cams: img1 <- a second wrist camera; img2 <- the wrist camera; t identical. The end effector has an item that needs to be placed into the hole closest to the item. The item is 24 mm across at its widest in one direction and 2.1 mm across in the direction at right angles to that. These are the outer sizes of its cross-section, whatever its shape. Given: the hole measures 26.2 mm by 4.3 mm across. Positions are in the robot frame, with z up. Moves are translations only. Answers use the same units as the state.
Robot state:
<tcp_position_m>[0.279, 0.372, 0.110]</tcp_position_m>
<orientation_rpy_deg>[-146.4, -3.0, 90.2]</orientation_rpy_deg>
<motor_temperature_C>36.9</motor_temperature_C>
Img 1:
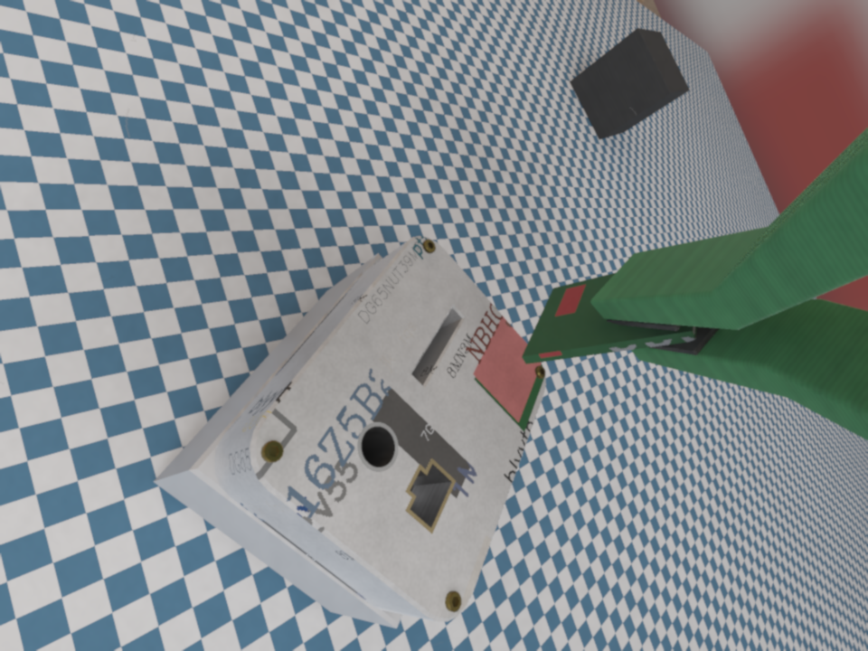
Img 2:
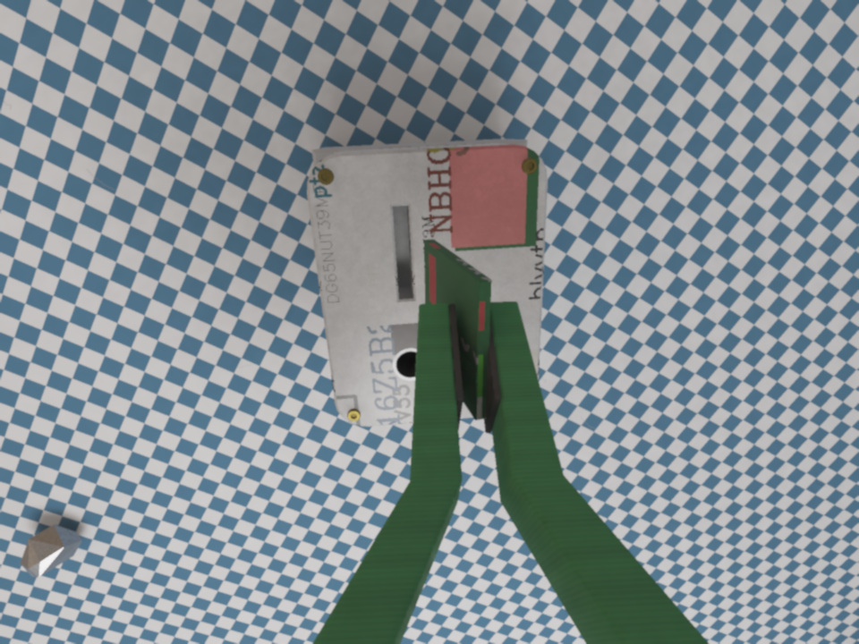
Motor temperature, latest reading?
36.9 C

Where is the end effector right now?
[0.279, 0.372, 0.110]
